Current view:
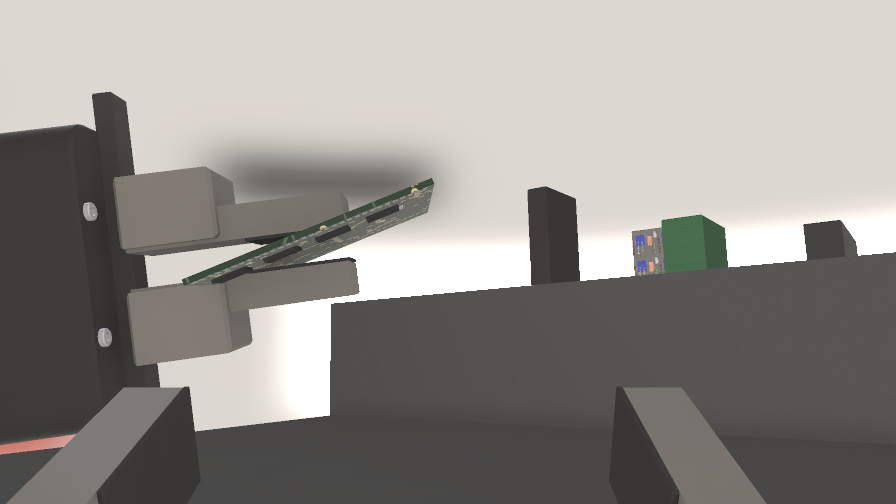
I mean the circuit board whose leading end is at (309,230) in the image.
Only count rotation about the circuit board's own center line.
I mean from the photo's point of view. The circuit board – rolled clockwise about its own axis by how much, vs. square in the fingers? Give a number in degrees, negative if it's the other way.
-15

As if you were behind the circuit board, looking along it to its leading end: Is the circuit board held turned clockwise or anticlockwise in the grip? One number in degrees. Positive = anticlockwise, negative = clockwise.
-15

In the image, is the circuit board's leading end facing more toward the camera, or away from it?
Toward
